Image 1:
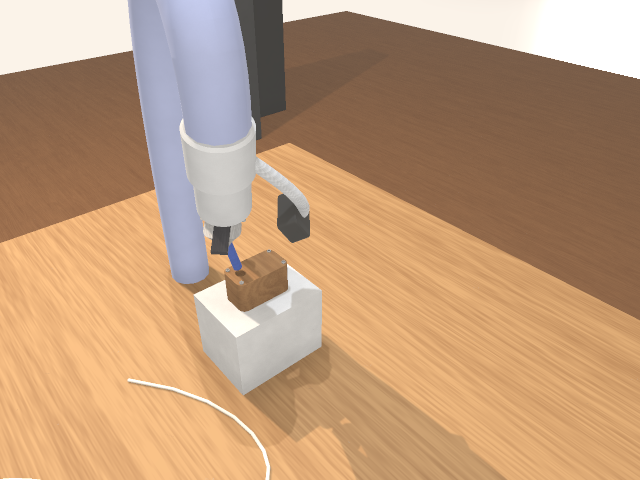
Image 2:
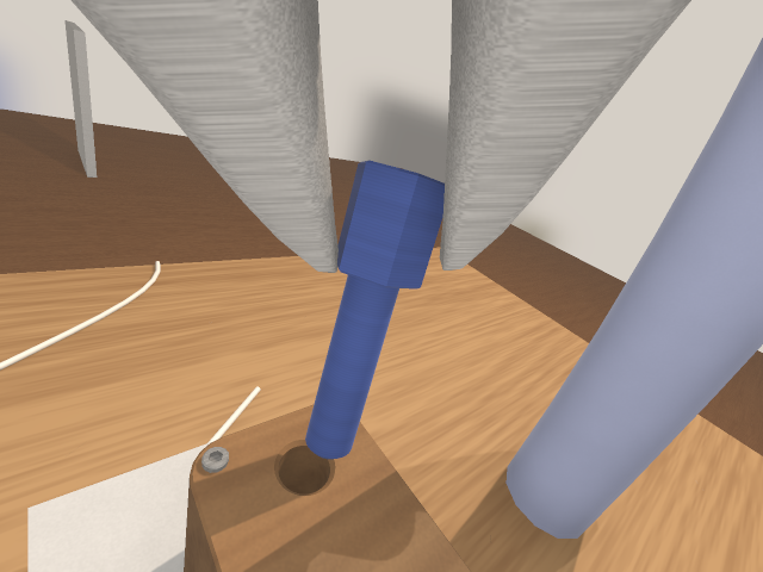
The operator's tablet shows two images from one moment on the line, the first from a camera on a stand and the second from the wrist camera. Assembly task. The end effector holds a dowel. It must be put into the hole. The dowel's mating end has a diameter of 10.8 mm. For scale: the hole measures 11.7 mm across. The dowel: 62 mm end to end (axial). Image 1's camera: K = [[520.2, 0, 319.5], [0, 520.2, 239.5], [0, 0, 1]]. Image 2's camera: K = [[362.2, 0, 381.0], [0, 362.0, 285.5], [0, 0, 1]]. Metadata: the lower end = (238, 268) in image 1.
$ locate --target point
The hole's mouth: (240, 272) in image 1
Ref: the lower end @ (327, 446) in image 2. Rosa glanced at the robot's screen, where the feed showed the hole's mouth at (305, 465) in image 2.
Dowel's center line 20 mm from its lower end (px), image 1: (232, 255)
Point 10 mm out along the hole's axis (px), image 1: (239, 266)
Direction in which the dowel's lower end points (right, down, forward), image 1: [0.23, 0.79, 0.56]
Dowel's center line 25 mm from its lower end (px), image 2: (355, 348)
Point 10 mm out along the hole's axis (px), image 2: (314, 436)
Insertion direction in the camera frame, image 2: [-0.28, 0.85, 0.46]
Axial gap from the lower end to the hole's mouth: 3.9 mm
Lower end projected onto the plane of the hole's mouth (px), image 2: (324, 457)
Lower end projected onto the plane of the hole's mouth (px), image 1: (238, 271)

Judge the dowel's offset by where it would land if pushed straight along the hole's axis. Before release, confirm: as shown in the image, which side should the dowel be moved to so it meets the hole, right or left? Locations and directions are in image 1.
Right

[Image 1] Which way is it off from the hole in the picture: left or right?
Left

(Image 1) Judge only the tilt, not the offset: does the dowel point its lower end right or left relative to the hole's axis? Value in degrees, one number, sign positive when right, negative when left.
14

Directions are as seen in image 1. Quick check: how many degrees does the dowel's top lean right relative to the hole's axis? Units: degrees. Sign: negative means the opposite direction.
-14

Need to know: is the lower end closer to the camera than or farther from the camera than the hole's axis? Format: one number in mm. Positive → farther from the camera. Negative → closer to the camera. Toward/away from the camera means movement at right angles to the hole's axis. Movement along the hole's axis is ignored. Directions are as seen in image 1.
4.2
